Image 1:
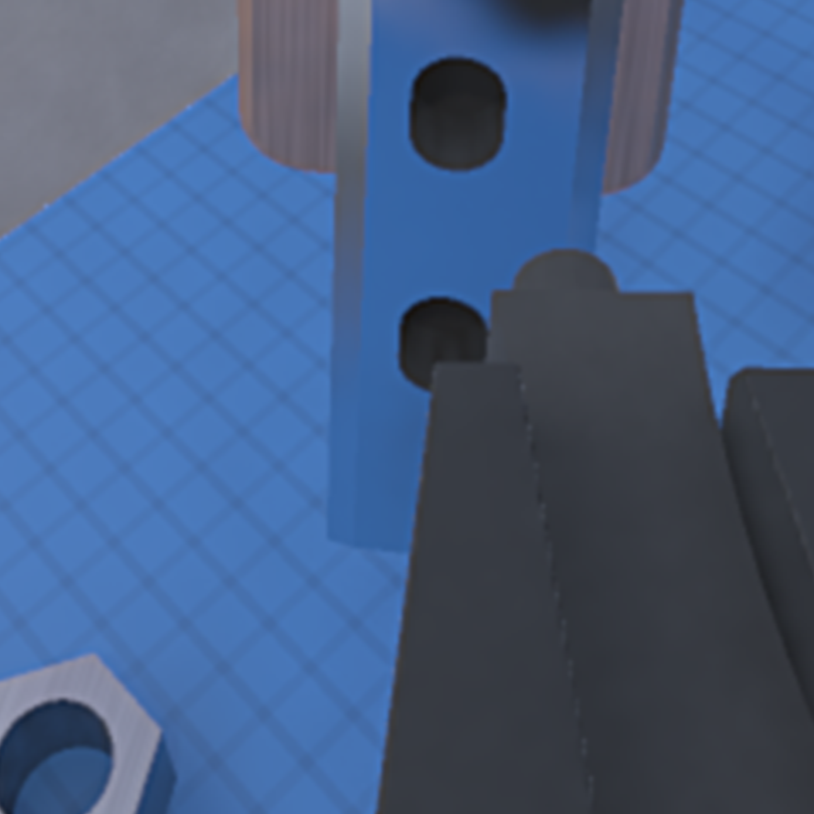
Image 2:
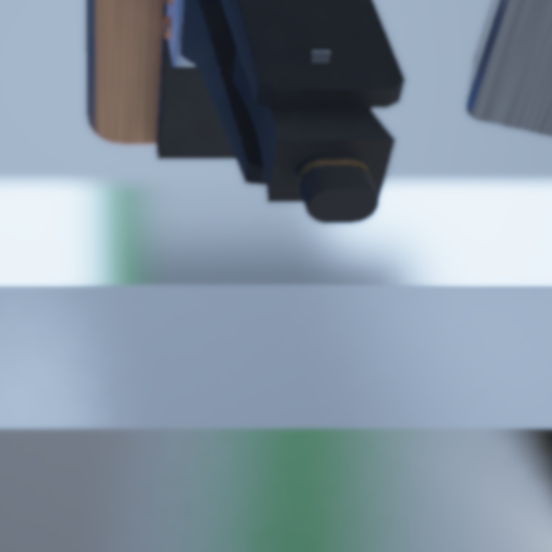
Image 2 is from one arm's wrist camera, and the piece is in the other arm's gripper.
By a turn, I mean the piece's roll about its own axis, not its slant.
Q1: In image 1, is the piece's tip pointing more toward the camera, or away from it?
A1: away

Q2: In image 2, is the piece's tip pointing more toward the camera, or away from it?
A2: toward

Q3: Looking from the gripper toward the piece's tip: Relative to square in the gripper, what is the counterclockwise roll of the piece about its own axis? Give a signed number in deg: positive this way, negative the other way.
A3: 0
